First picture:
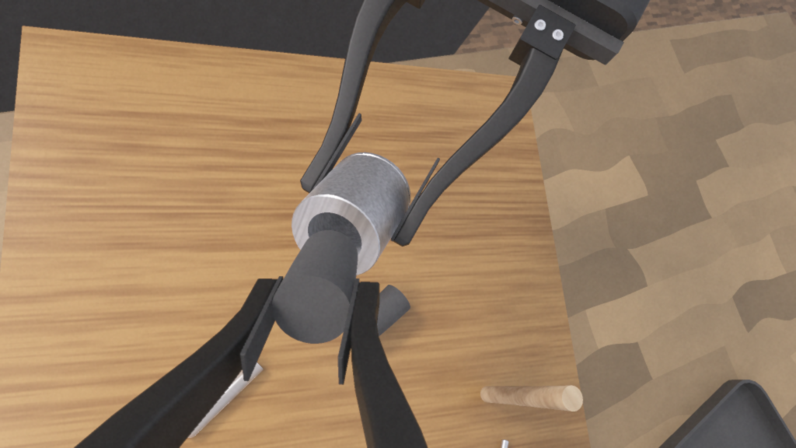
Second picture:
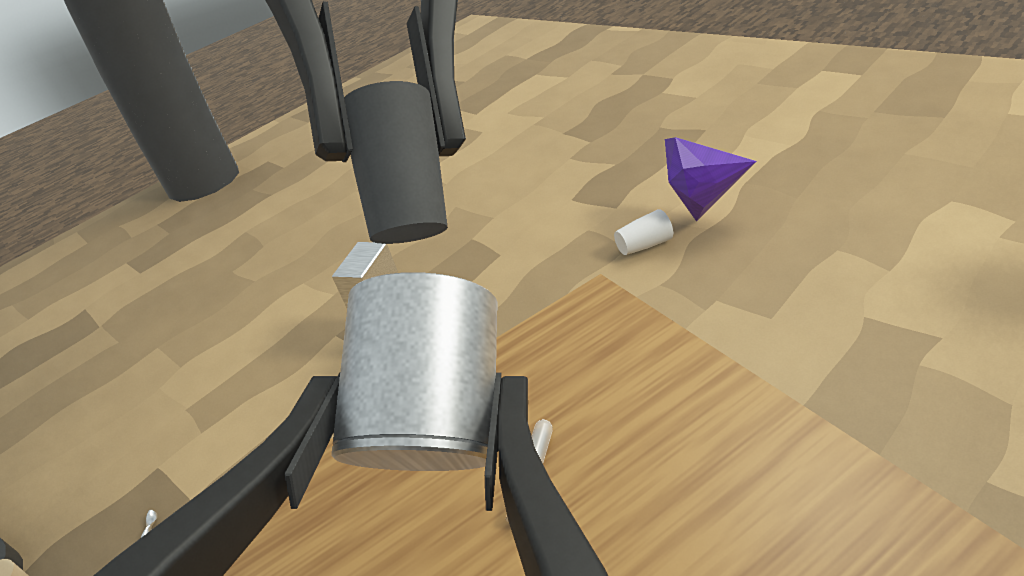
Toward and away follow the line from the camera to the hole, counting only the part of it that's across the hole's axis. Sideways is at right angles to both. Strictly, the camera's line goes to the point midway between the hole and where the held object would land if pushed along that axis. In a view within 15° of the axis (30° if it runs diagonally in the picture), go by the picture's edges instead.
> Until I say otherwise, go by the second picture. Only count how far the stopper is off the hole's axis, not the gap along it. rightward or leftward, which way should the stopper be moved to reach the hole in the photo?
rightward
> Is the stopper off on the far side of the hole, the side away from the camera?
No
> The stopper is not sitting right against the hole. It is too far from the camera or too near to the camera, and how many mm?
Too near to the camera, by 5 mm.
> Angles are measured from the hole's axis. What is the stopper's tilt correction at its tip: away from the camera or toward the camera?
The tip needs 13° toward the camera.
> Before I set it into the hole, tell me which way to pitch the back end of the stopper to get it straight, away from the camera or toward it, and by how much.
Away from the camera by 13°
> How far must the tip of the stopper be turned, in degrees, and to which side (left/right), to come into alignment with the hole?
14 degrees, left
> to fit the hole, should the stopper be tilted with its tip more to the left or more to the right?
left
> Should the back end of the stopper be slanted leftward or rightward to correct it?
It should be slanted rightward.
